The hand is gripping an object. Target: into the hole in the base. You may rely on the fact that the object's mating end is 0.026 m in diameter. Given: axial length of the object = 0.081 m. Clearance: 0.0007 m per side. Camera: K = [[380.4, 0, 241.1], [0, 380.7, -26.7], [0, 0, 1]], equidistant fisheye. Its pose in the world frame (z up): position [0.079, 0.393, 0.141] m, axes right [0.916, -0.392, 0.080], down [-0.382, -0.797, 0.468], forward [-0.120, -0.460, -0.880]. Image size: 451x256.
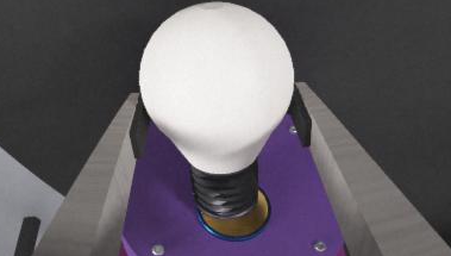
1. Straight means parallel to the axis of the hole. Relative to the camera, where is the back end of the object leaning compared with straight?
Away from the camera
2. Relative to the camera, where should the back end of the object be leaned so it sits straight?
Toward the camera
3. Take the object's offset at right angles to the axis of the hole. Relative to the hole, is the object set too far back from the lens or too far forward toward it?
Too far back from the lens, 1.0 mm.
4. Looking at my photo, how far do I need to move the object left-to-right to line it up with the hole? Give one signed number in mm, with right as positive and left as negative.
+3.8 mm
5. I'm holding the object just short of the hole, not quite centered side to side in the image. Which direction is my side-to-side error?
Leftward.
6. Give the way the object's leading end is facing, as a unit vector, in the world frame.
[-0.36, -0.89, 0.27]
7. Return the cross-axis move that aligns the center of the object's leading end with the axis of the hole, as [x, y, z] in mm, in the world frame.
[2.9, -1.7, 1.9]
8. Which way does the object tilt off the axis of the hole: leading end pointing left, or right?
Right
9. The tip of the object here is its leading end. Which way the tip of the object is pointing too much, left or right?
It points too much to the right.
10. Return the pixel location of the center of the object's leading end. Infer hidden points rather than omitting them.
[226, 198]
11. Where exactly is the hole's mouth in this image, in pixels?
[234, 206]
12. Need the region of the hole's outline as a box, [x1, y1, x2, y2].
[200, 179, 267, 235]
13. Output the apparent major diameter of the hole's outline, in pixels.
68
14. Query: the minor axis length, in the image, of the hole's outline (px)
56
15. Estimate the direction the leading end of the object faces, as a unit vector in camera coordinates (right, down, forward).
[0.04, 0.98, 0.22]
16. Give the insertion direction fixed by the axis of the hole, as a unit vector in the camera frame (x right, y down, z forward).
[-0.13, 0.88, 0.46]
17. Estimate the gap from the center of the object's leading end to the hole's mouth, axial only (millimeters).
3.7
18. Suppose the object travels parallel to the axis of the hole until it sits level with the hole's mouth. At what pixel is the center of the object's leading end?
[225, 202]
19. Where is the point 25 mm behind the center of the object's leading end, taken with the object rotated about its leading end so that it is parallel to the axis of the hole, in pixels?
[234, 165]
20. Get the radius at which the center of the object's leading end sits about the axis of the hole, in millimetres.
3.9
